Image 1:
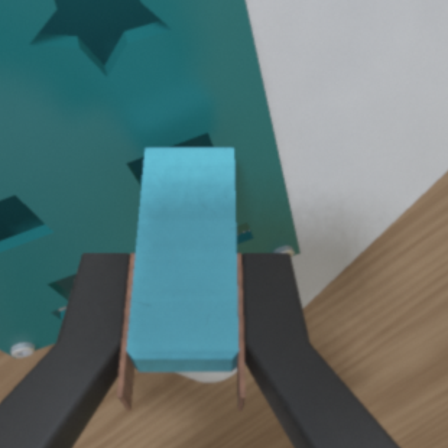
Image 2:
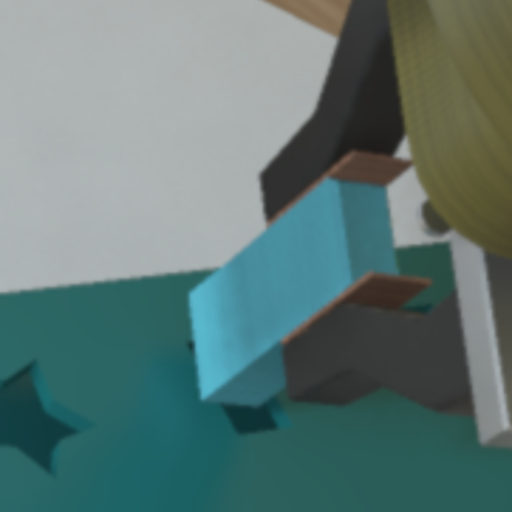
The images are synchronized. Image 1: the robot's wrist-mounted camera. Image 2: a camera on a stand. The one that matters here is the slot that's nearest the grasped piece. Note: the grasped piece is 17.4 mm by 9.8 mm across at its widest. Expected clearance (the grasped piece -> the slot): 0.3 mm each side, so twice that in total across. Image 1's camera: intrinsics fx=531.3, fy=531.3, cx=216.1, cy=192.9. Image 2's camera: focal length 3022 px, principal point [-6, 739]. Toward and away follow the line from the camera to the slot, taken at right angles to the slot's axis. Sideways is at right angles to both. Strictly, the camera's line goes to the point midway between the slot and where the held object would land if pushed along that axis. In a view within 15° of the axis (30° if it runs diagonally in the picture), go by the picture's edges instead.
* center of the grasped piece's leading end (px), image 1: [190, 159]
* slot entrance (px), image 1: [174, 162]
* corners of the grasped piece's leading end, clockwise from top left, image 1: [151, 147], [229, 147], [228, 170], [154, 170]
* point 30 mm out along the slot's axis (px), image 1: [211, 285]
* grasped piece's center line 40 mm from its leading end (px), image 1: [184, 356]
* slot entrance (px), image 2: [239, 384]
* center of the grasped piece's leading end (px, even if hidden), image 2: [220, 352]
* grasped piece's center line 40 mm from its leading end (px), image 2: [362, 240]
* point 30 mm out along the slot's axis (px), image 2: [324, 254]
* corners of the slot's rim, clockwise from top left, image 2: [186, 342], [241, 335], [293, 426], [237, 435]
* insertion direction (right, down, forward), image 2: [-0.35, 0.54, 0.77]
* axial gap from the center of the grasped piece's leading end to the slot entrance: 3.6 mm
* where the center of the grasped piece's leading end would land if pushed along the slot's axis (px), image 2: [210, 367]
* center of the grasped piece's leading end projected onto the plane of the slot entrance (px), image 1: [186, 146]
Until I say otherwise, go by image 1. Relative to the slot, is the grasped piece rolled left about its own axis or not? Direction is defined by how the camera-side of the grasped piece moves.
no
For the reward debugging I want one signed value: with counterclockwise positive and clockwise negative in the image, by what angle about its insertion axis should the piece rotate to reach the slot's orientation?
13°
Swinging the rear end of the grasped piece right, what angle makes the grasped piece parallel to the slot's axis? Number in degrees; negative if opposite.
+16
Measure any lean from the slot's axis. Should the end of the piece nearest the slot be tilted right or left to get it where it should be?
left
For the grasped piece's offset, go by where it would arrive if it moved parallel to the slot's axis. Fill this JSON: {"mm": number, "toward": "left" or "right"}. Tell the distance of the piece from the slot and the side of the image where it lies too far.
{"mm": 3.5, "toward": "right"}
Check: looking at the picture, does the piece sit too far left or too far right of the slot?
Too far right
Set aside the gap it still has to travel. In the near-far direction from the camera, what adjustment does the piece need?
Move it farther from the camera.
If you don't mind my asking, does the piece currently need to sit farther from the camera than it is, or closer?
farther
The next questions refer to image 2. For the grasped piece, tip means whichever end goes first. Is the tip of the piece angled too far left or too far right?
Too far left
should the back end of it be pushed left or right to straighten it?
left
